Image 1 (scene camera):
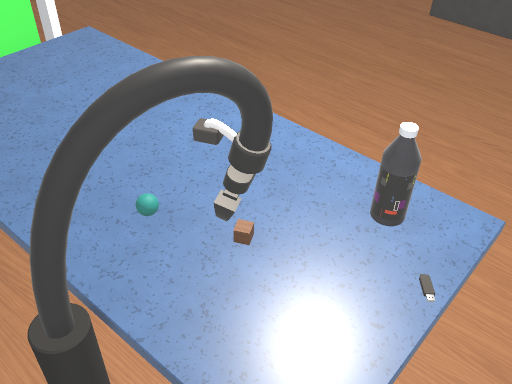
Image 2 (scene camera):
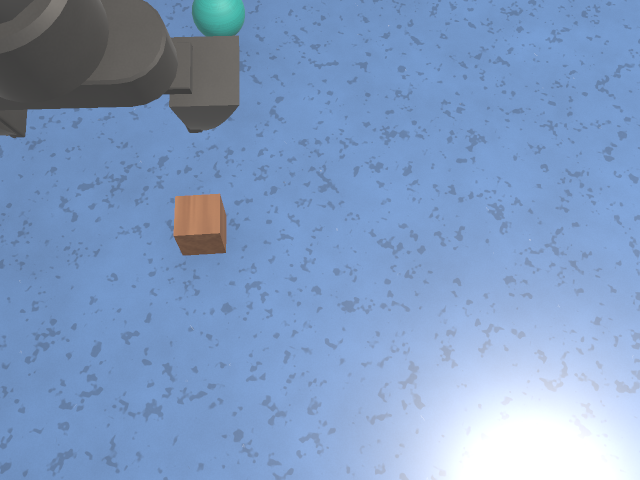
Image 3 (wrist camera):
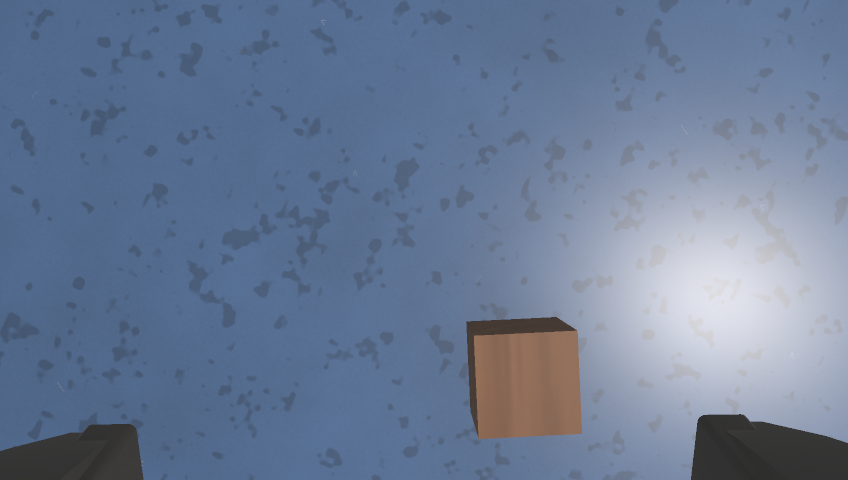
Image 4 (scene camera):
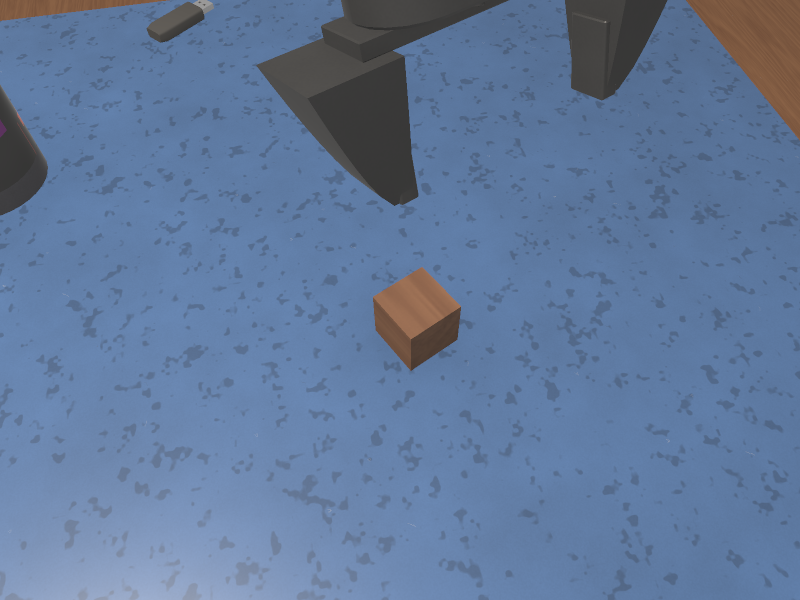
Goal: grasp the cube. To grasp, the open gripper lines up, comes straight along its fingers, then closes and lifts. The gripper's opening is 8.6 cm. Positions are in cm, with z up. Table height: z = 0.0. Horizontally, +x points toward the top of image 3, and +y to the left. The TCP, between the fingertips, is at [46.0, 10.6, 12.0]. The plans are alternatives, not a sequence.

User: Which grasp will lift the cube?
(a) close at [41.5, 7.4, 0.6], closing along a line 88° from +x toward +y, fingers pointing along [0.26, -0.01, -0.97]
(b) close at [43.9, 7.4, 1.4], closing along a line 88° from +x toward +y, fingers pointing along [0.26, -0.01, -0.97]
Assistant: (b)

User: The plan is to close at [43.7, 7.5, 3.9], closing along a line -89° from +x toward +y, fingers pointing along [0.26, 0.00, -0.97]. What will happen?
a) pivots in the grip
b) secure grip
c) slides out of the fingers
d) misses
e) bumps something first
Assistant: d

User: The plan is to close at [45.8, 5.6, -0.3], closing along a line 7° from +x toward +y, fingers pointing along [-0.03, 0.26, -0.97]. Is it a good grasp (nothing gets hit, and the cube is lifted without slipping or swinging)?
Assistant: No.

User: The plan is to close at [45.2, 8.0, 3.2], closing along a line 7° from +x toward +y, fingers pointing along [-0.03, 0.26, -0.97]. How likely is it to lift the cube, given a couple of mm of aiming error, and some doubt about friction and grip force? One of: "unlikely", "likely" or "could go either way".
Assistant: could go either way
